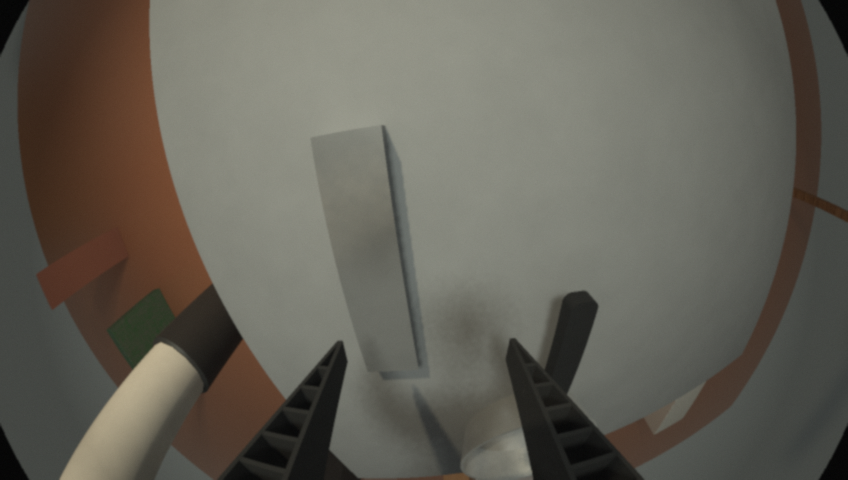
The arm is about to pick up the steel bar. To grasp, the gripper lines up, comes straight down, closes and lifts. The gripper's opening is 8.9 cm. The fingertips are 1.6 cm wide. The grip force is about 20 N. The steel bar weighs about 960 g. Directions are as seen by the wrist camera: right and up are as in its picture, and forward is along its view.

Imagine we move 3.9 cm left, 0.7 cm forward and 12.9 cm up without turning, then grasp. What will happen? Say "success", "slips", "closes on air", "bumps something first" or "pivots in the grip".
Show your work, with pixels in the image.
Open fingertips: (289, 129) and (436, 118)
Their height above the table: 0.8 cm
Way in: clear.
The fingers overlap it by 0.9 cm from their tips.
Width at the pads: 4.1 cm
Once gripped, the pads press on it head-on.
Weight: about 960 g
Center of mass: (371, 269), 8.9 cm horizontally from the middle of where it's gripped
That's more twist than the pads can resist.
Answer: pivots in the grip
